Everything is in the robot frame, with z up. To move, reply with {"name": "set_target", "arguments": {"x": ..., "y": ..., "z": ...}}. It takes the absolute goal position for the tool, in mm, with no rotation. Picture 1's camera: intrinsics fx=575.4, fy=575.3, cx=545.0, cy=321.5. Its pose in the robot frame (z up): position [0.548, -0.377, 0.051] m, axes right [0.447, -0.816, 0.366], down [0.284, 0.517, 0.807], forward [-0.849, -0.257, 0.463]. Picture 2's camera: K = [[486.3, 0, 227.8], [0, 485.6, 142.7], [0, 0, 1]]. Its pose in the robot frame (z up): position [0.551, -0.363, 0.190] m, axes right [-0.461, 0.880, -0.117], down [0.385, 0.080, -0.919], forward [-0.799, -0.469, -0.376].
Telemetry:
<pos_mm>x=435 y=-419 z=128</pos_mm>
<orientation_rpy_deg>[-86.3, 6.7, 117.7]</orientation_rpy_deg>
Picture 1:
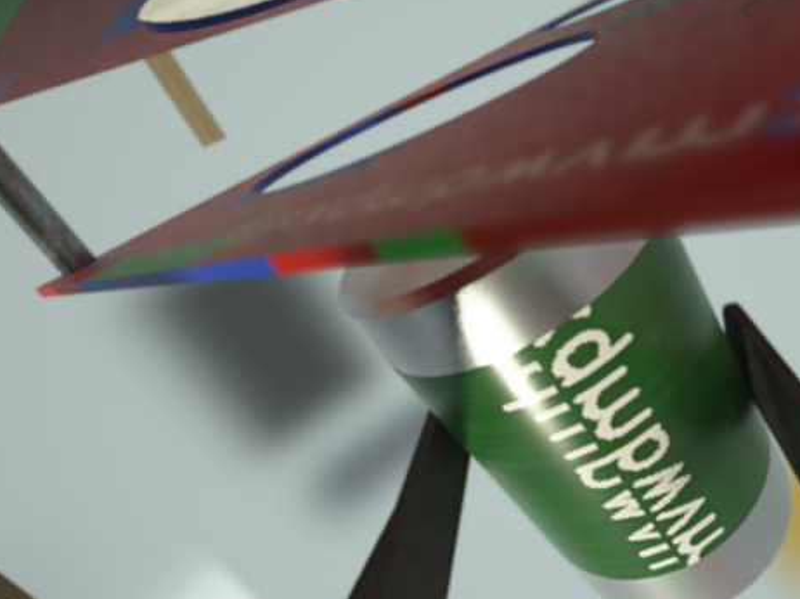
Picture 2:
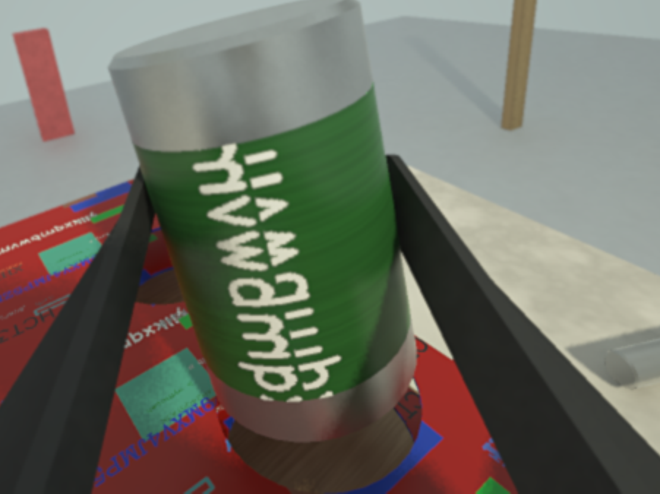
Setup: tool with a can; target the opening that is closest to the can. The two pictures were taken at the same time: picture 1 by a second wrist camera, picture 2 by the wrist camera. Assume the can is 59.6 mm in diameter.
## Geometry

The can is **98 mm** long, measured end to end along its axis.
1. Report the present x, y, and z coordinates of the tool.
x=435 y=-419 z=128
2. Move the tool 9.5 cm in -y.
{"name": "set_target", "arguments": {"x": 435, "y": -514, "z": 128}}
